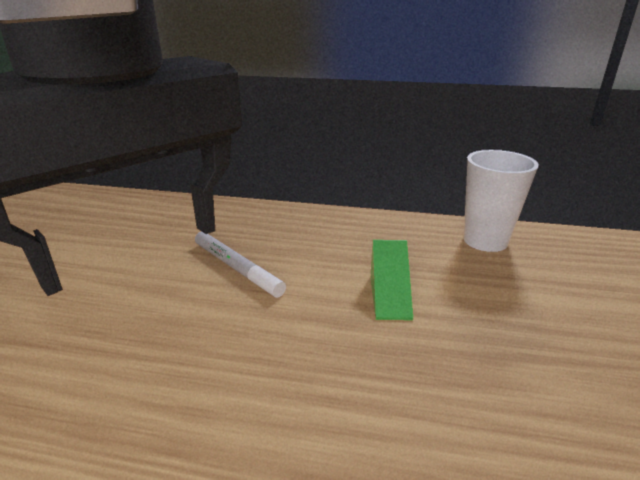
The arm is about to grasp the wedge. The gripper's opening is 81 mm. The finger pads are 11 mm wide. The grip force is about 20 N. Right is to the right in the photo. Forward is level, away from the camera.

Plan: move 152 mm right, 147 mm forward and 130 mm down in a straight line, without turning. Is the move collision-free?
No.
